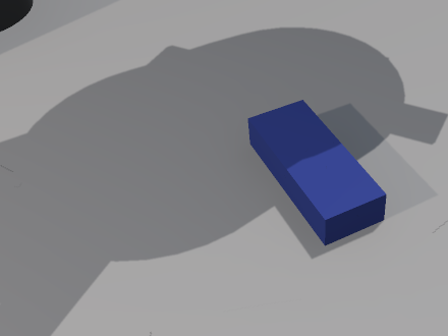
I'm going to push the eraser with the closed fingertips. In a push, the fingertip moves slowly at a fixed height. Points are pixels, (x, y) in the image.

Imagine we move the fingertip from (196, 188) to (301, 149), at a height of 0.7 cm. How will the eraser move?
It slides, and turns clockwise by about 35° (seen from above).
